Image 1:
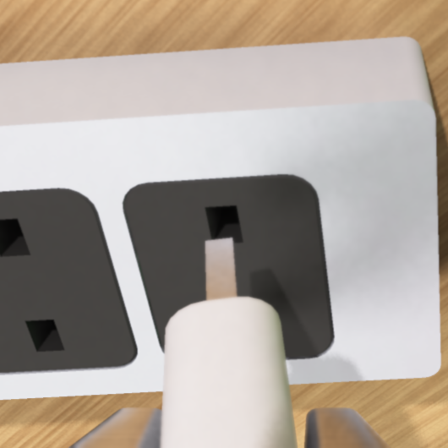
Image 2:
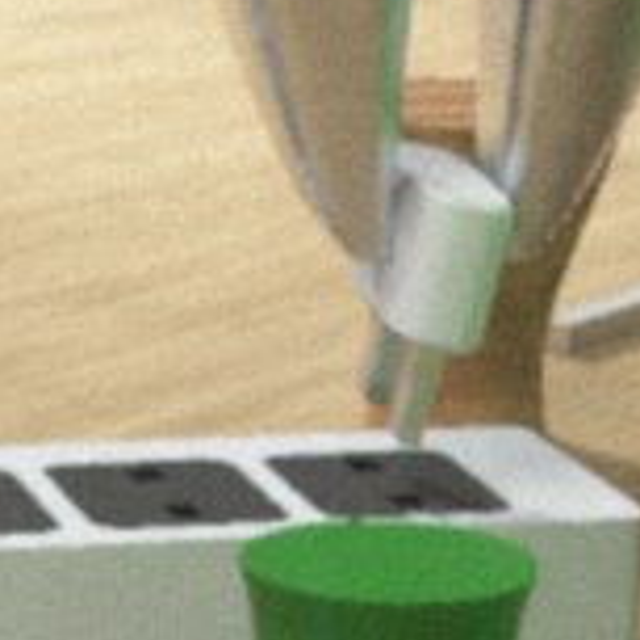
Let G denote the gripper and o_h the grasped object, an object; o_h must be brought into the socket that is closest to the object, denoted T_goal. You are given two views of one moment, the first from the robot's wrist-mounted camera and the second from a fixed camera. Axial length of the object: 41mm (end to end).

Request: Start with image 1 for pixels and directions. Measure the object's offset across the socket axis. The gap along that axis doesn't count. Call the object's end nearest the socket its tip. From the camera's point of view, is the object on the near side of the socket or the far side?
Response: The near side.
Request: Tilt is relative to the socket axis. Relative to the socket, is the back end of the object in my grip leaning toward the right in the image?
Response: Yes
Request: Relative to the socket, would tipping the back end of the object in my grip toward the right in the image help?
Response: No
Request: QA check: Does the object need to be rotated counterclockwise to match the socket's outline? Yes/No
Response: Yes
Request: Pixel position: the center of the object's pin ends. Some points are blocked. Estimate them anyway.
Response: (227, 305)
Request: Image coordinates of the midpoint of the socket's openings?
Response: (234, 277)
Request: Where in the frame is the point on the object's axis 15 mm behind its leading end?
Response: (231, 379)
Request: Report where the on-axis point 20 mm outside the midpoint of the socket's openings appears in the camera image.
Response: (214, 362)
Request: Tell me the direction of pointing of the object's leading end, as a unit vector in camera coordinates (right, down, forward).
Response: [-0.19, -0.53, 0.83]
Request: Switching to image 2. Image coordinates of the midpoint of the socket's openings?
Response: (385, 482)
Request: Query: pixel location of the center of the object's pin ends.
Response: (387, 418)
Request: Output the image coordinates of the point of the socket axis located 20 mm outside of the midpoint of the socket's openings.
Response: (390, 360)
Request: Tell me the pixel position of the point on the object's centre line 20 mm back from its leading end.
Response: (417, 299)
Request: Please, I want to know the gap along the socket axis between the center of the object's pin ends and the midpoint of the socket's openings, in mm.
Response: 10.0
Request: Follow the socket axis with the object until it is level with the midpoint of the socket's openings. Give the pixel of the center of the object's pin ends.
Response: (384, 479)
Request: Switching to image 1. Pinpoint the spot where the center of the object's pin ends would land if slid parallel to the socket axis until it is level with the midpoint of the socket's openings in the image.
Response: (236, 266)
